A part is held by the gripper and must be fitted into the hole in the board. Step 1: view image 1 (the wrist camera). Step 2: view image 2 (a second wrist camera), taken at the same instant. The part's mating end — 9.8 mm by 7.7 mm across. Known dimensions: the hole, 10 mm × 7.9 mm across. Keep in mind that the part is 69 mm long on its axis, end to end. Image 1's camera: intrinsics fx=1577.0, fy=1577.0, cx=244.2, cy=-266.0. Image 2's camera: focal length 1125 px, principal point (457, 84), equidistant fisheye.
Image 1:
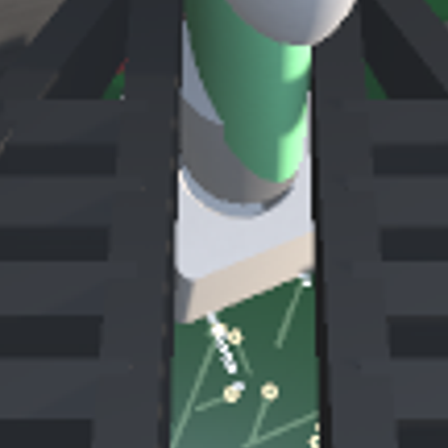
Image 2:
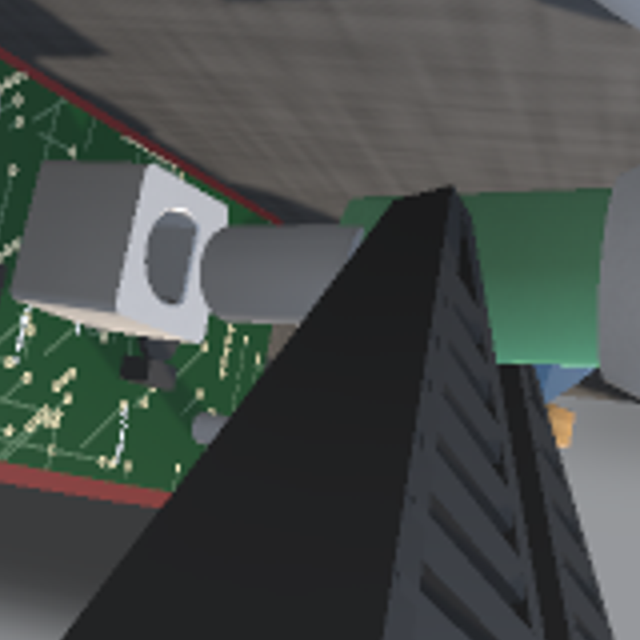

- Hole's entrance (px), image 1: (238, 153)
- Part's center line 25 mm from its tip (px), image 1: (244, 11)
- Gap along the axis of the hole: 0.76 cm
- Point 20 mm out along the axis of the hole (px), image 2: (340, 270)
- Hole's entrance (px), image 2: (175, 256)
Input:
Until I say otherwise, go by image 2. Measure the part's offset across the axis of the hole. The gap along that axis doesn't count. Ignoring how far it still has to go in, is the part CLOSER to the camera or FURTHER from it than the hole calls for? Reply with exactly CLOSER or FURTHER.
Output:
CLOSER
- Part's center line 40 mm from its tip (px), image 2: (607, 274)
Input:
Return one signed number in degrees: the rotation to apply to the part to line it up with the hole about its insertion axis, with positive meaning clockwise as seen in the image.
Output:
-4
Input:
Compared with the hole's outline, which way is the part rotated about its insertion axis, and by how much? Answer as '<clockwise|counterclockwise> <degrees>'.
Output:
clockwise 4
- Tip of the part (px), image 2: (227, 273)
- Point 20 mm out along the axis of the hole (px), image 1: (259, 63)
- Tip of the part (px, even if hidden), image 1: (244, 143)
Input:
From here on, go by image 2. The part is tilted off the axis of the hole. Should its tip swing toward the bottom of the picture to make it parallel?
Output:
No
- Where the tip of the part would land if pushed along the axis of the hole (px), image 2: (168, 268)
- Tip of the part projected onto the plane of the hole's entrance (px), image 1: (236, 173)
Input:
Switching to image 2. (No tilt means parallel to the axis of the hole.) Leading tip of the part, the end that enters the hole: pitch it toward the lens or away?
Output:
Toward the lens
